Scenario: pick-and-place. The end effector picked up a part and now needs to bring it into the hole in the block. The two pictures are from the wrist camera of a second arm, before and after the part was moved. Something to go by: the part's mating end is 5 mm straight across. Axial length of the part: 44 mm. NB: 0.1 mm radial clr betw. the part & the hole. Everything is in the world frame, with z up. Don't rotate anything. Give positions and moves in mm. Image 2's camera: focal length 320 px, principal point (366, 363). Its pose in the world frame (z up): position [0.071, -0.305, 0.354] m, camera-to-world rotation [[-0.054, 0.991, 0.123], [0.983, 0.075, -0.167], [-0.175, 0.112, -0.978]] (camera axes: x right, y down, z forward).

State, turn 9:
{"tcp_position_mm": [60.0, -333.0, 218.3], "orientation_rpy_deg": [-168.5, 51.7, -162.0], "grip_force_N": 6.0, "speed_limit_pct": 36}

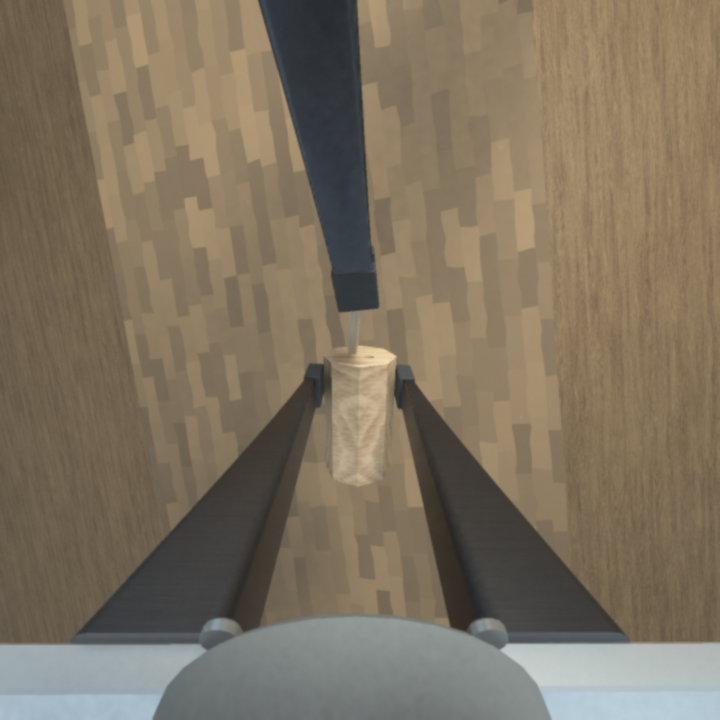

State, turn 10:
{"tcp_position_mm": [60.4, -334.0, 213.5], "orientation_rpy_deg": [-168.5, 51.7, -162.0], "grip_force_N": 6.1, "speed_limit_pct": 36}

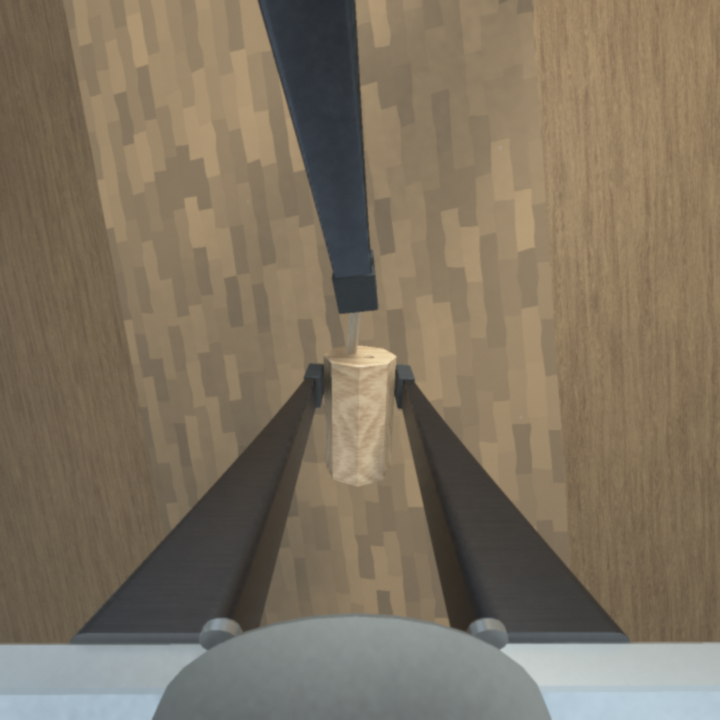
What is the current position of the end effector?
[60.4, -334.0, 213.5]
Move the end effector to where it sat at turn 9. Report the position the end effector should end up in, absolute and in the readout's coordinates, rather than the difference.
[60.0, -333.0, 218.3]
